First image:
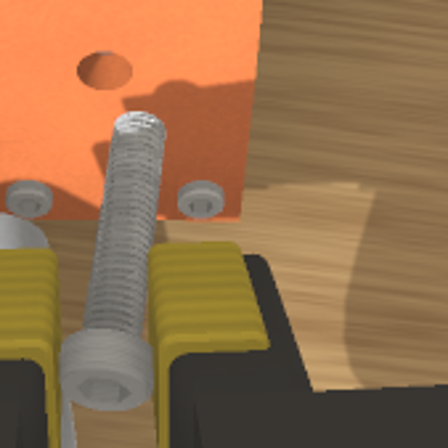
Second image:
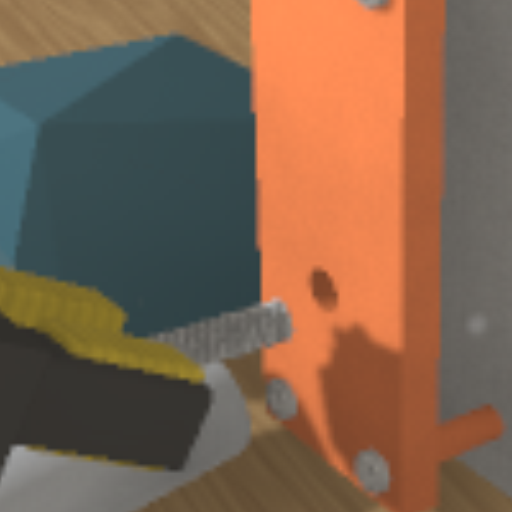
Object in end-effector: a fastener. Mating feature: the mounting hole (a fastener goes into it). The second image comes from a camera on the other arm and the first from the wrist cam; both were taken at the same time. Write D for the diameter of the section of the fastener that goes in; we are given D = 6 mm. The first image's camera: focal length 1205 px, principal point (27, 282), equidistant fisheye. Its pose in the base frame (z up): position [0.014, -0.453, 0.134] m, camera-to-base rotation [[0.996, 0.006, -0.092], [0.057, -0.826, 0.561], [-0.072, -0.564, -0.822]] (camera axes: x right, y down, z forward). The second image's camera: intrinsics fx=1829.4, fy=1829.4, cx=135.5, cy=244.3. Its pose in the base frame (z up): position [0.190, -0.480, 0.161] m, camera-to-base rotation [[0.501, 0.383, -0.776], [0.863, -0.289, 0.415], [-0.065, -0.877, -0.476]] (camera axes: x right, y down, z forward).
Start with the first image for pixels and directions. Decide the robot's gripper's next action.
Swing the fastener's back end 5.8° right, pivoting on its tip. Shift the fastener 4.0 mm left and 0.7 mm away from the camera. Then guide it straight in.
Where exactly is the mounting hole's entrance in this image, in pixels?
(104, 71)
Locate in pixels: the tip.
(139, 128)
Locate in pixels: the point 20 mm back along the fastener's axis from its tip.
(119, 276)
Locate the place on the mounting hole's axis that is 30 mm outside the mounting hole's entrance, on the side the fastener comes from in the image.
(99, 285)
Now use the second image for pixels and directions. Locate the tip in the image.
(283, 319)
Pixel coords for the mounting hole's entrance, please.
(323, 290)
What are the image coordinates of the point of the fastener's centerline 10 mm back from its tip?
(216, 339)
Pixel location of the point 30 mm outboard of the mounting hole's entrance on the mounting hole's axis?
(135, 359)
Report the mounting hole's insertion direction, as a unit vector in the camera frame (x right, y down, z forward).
[0.86, -0.29, 0.41]
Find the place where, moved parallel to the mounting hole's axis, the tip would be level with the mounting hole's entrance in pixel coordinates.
(341, 298)
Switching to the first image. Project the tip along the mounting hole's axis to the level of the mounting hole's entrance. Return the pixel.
(139, 67)
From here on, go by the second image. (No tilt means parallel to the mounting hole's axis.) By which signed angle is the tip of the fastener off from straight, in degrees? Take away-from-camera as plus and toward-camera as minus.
-4.9°
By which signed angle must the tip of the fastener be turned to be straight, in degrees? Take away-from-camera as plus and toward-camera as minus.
+4.9°
